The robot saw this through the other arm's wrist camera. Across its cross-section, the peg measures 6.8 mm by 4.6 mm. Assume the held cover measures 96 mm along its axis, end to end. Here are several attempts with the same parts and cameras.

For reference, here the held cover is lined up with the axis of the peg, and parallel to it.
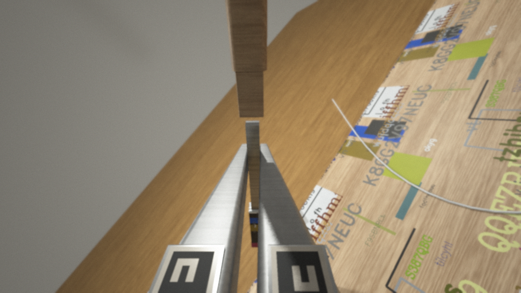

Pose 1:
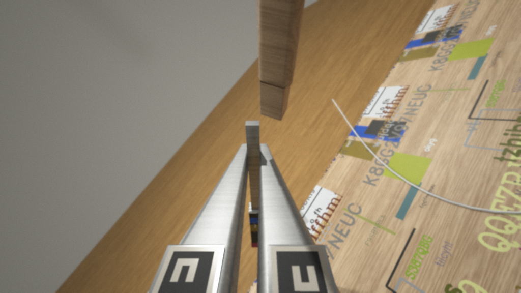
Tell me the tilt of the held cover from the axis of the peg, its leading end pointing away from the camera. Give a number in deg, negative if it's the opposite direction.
21

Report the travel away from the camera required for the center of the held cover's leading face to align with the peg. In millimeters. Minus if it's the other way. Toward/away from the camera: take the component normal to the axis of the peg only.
-6.2
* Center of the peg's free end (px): (252, 122)
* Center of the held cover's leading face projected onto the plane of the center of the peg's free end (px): (273, 116)
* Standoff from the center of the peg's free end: 3.0 mm

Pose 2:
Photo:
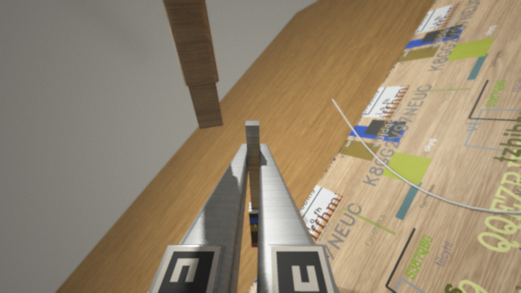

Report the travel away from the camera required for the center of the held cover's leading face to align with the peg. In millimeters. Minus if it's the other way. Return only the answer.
-3.6
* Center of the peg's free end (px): (252, 122)
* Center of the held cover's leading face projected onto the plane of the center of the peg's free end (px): (211, 123)
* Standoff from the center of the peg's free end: 0.3 mm

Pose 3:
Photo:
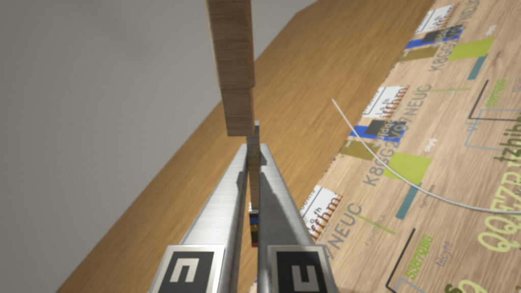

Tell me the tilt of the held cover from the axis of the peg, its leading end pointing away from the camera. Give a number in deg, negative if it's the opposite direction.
-3

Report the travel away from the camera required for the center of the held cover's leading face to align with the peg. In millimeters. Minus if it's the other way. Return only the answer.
10.1
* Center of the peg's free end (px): (252, 122)
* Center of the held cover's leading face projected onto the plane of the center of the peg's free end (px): (241, 134)
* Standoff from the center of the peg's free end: 1.8 mm

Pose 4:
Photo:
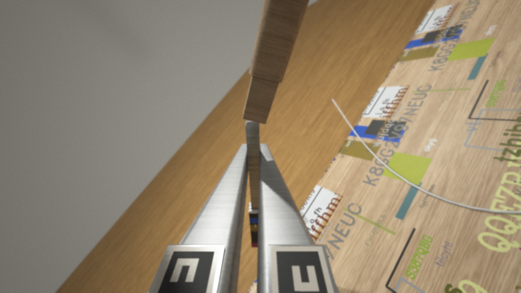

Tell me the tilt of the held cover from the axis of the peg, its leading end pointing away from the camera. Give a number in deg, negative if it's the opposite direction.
3

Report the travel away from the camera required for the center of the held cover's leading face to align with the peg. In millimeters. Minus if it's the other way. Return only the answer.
0.1
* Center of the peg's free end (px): (252, 122)
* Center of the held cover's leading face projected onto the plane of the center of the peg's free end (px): (254, 123)
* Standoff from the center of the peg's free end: 3.4 mm

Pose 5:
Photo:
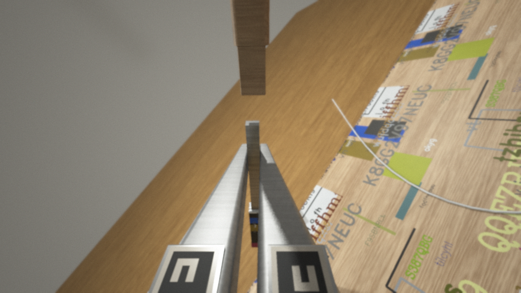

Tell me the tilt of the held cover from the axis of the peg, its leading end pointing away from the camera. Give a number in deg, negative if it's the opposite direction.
0

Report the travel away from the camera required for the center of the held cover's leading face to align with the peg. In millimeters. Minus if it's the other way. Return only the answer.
-5.6
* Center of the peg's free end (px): (252, 122)
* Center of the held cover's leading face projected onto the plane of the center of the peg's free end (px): (254, 117)
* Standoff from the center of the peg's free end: 13.8 mm

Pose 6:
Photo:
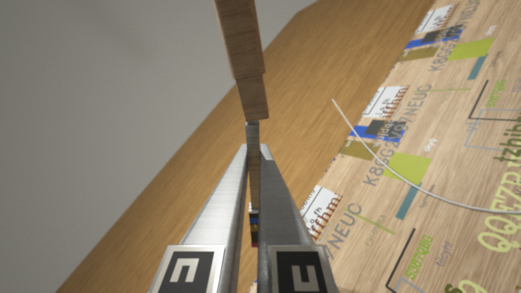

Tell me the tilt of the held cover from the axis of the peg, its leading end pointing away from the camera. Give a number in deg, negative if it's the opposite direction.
0

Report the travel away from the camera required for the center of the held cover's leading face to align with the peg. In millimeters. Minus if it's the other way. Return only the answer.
-1.1
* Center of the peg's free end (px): (252, 122)
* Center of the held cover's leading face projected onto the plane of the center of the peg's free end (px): (257, 121)
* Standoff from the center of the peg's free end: 3.2 mm

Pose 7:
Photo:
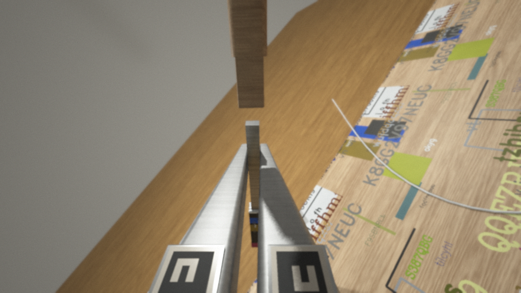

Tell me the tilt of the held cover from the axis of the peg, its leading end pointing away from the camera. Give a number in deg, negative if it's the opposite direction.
-10

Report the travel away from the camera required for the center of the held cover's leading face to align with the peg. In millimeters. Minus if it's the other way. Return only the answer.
1.9
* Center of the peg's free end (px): (252, 122)
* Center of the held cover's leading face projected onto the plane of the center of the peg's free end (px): (252, 124)
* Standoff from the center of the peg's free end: 10.3 mm
